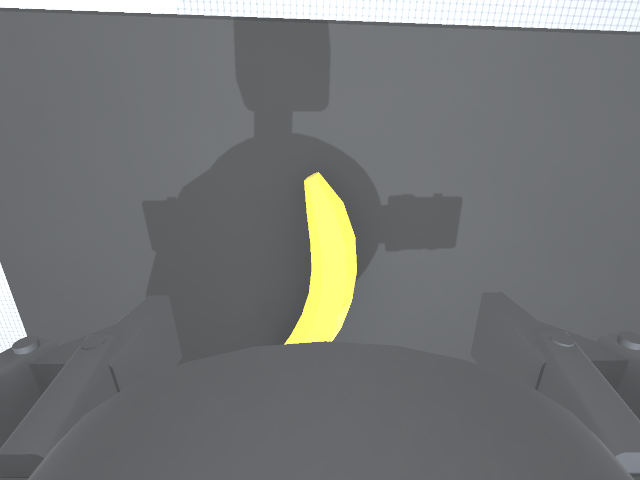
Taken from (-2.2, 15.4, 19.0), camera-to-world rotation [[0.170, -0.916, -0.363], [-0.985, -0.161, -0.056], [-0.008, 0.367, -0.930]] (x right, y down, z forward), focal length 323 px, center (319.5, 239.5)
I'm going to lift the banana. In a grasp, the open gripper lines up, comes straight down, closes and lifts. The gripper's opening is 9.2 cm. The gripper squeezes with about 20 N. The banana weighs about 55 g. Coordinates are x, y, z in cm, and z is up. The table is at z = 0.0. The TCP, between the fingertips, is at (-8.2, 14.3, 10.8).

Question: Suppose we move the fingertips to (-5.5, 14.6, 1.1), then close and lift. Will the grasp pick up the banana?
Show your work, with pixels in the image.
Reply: Open fingertips: (243, 179) and (409, 177)
Their height above the table: 1.1 cm
Way in: clear.
The fingers overlap it by 0.5 cm from their tips.
They meet a corner or a slope.
That's too steep for friction to hold.
Answer: No.

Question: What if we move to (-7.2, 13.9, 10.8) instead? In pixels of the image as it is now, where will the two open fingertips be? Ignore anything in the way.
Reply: (189, 302) and (500, 299)

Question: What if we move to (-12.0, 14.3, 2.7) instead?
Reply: (233, 295) and (391, 293)
